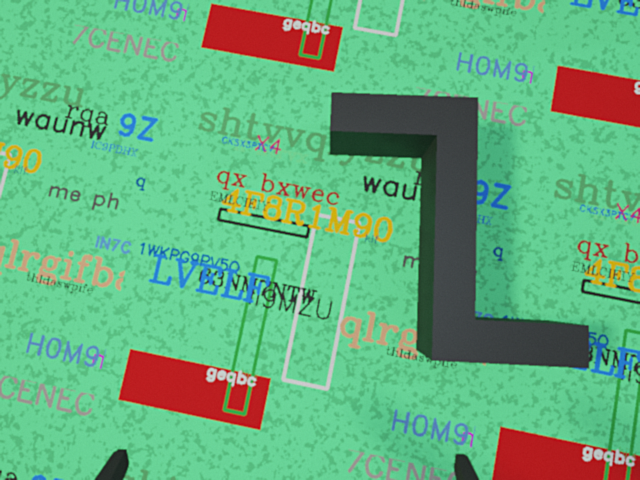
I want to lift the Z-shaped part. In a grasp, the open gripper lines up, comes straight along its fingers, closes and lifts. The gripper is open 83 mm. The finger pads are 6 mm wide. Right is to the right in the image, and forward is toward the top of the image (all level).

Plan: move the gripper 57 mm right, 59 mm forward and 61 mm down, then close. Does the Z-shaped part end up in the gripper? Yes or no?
Yes
